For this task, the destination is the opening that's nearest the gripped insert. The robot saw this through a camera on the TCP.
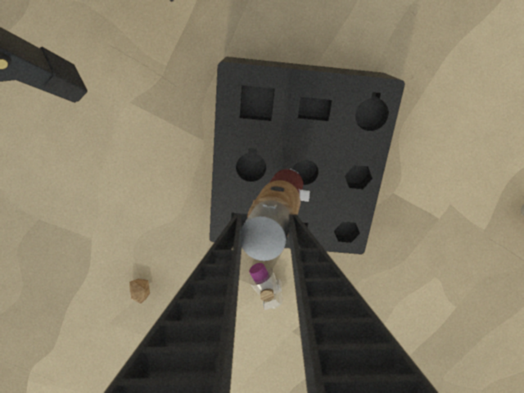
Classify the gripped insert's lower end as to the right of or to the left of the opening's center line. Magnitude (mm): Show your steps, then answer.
Tip at (288, 180), opening at (305, 172)
Gap along the axis ≈ 11.9 mm
Pushed straight in, it lands at (287, 173)
Its miss has a component of 17.3 px to the left
Scale that way ≈ 1.7 px/mm
Offset = 17.3 / 1.7 = 10.2 mm
Answer: 10.2 mm left
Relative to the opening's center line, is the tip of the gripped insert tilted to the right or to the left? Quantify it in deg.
8° right
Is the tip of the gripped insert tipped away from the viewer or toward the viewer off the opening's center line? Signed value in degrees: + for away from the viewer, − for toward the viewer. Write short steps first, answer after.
Tip at (288, 180)
50 mm back along its center line: (276, 206)
If it were straight, that would be at (296, 222)
The difference has a component of 18.2 px toward the viewer
At about 2.02 px/mm, that's 18.2 / 2.02 = 9.0 mm
Its tail end leans asin(9.0 / 50) = 10° that way, so its tip points away from the viewer
Answer: +10
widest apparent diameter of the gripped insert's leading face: 24 px
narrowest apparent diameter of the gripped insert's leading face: 23 px
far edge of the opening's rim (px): (307, 184)
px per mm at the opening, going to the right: 1.7
